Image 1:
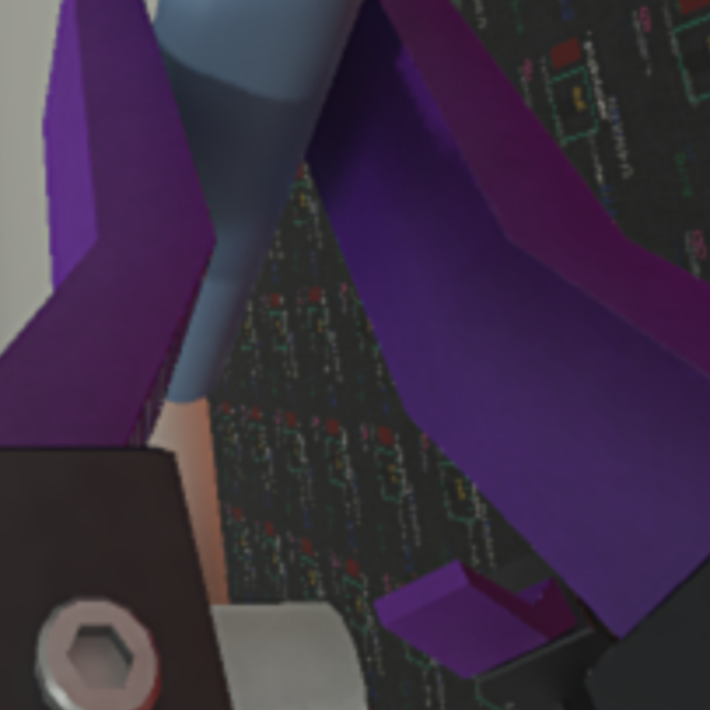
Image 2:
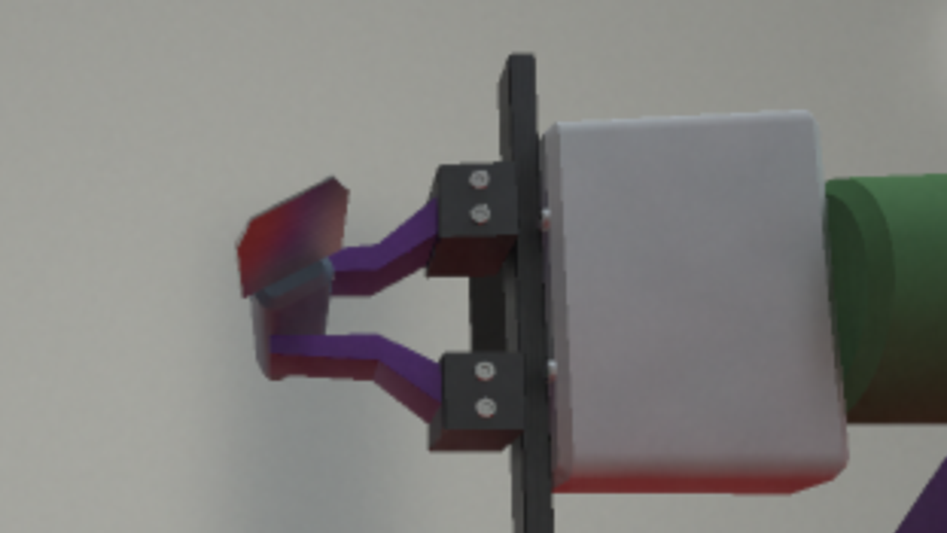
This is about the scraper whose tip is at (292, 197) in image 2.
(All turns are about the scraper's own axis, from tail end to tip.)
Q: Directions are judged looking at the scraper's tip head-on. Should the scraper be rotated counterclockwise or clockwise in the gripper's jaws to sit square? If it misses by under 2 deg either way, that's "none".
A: clockwise
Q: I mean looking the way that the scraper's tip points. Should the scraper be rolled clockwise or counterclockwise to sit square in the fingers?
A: counterclockwise
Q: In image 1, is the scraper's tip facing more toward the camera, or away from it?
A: away
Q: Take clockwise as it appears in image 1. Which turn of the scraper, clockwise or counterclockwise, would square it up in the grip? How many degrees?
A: 27 deg counterclockwise
